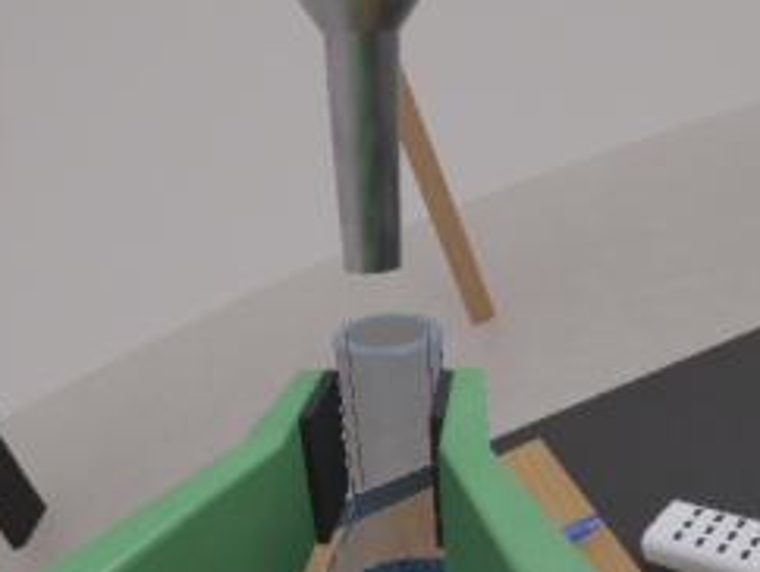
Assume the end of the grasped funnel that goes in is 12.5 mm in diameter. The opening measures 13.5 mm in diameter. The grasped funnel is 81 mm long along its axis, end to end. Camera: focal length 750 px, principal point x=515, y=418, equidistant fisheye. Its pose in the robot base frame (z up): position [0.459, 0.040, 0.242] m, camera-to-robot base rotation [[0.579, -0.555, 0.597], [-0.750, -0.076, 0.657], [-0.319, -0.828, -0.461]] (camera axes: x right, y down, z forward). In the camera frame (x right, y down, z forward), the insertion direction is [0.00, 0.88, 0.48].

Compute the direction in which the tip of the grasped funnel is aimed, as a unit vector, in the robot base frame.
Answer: [-0.24, 0.20, -0.95]

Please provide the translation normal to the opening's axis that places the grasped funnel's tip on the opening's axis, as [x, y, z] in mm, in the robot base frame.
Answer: [-6.6, -9.5, -1.1]

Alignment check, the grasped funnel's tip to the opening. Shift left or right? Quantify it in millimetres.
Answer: Right, 1.5 mm

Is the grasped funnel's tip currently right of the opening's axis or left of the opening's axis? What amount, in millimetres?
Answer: Left, 1.5 mm

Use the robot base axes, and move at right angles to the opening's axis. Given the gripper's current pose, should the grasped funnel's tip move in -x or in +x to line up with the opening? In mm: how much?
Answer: -x, 6.6 mm

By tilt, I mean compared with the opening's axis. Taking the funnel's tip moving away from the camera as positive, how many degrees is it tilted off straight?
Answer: -4°

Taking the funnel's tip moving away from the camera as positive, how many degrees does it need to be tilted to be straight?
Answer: 4°

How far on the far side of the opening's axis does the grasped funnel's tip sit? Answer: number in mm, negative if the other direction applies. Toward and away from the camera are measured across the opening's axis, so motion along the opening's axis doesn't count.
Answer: 11.6

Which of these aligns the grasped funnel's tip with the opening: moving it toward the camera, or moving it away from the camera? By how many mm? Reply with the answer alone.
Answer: Toward, 11.6 mm

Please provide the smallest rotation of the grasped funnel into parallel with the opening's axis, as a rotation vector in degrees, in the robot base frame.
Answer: [3, -2, -1]
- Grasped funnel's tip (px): x=373, y=267
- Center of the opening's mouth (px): x=387, y=331
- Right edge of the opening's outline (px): x=428, y=327
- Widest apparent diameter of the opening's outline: 83 px
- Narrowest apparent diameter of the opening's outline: 31 px
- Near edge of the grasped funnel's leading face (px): x=373, y=273
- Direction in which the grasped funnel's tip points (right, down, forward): [0.01, 0.91, 0.42]
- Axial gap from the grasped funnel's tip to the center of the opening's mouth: 7.4 mm
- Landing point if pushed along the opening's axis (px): x=376, y=307
